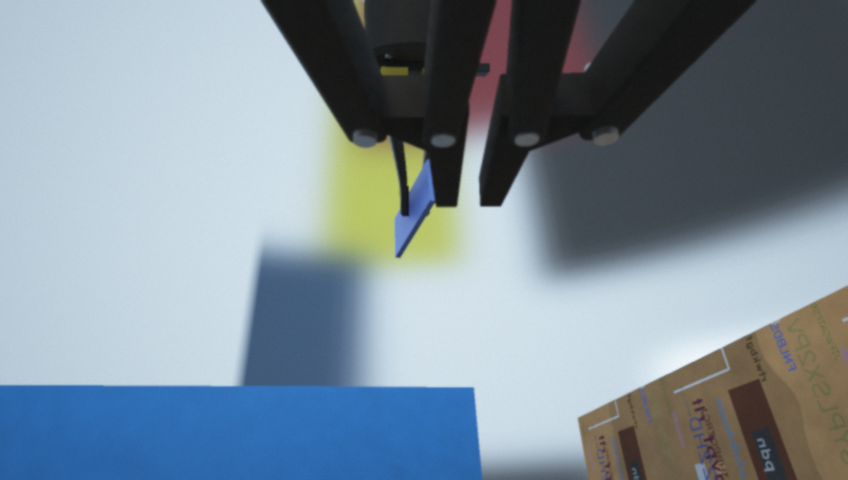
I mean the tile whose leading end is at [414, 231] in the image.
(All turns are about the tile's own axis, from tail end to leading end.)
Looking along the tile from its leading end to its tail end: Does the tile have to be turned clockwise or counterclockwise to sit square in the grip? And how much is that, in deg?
counterclockwise, 17 degrees
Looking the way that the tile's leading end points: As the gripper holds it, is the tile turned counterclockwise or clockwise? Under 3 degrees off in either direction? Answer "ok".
counterclockwise
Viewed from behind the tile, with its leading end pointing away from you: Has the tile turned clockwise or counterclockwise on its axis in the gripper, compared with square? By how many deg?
counterclockwise, 17 degrees
